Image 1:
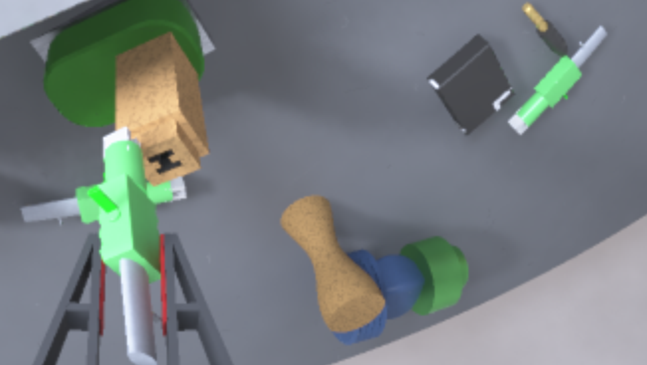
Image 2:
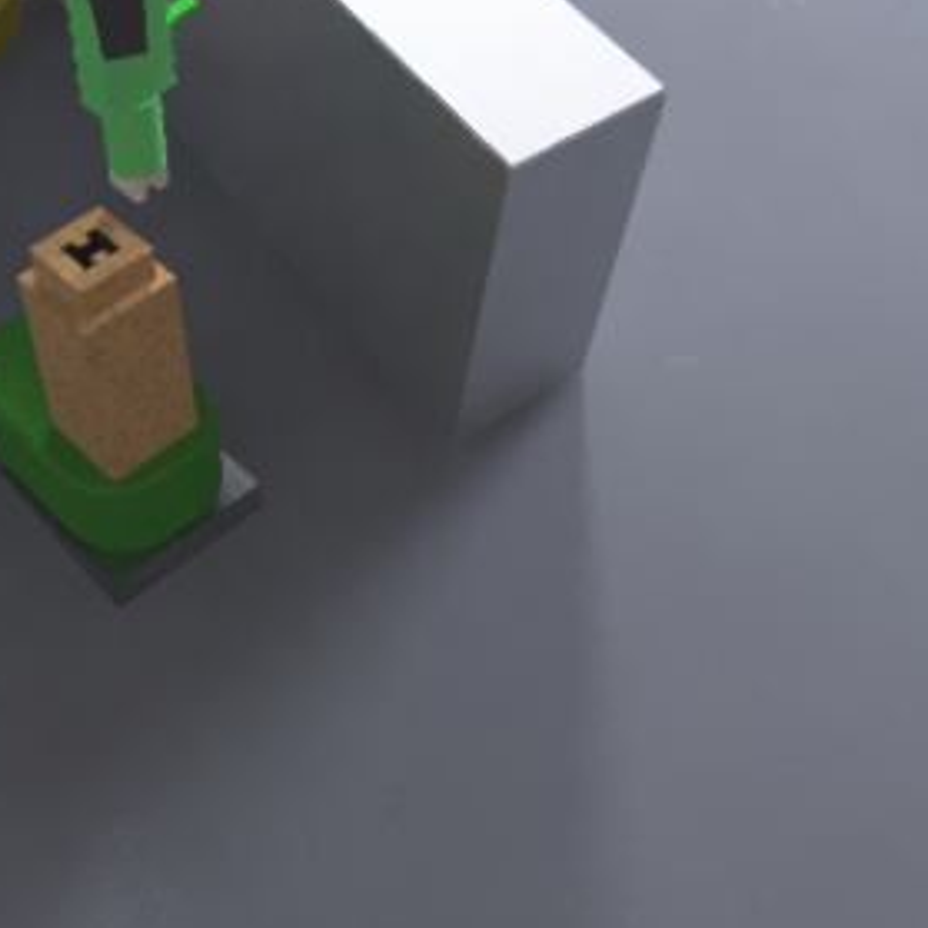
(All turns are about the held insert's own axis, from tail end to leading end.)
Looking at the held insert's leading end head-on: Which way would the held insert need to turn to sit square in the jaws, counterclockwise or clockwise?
counterclockwise
